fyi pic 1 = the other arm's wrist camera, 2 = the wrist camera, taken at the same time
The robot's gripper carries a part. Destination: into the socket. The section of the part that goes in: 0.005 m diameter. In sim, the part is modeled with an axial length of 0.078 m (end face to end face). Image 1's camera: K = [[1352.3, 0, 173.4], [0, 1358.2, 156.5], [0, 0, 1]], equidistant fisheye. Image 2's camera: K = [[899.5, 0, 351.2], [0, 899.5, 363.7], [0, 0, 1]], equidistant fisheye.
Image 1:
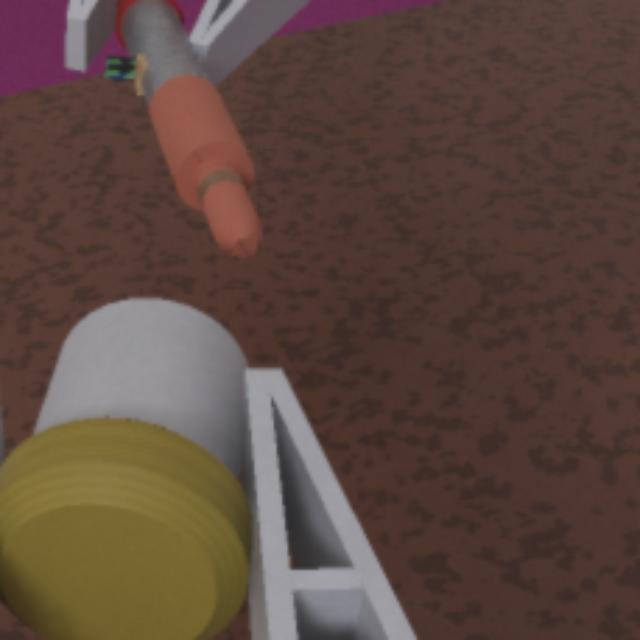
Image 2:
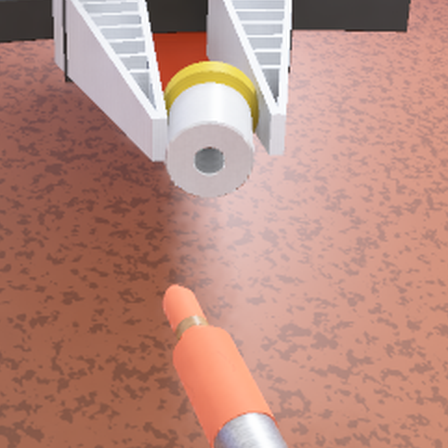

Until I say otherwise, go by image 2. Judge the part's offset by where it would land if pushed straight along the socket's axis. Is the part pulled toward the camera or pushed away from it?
pushed
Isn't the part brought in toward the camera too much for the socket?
No
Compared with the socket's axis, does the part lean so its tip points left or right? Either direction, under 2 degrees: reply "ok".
left
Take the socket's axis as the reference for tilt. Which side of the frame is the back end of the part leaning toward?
Right
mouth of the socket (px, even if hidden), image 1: (154, 377)
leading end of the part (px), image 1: (245, 247)
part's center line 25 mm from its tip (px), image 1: (196, 133)
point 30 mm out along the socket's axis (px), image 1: (194, 200)
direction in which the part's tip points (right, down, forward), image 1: [0.18, 0.47, -0.86]
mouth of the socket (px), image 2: (209, 161)
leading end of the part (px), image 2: (173, 291)
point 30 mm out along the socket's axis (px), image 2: (208, 265)
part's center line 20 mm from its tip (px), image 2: (215, 377)
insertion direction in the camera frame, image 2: [-0.12, -0.68, 0.72]
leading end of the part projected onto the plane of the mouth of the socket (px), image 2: (179, 185)
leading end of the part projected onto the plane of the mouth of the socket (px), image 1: (217, 432)
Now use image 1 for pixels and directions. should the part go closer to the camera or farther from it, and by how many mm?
closer to the camera, 4 mm
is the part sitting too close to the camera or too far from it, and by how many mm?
too far from the camera, 4 mm
